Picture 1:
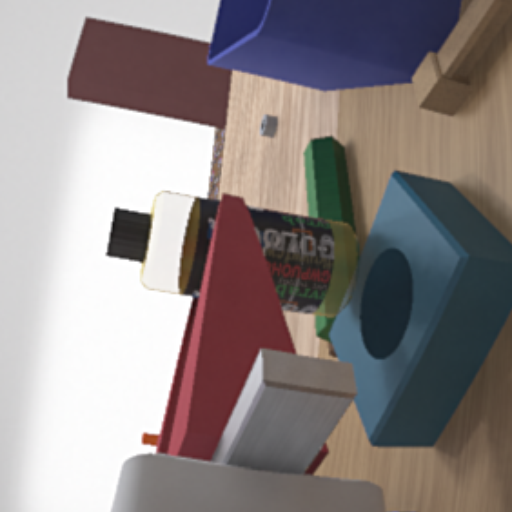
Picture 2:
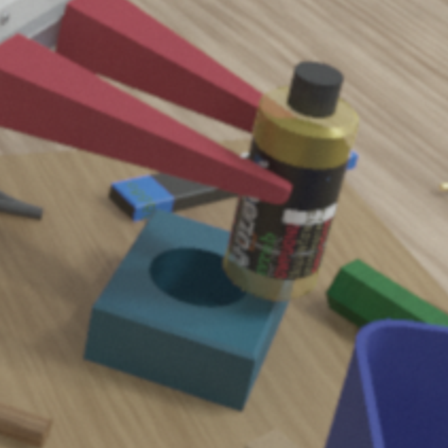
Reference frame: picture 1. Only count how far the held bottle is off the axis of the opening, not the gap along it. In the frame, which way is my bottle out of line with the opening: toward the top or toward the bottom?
top

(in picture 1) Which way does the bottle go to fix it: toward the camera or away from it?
Toward the camera, 21.2 mm.

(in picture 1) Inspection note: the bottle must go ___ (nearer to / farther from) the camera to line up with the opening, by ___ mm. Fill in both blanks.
Nearer to, 21.2 mm
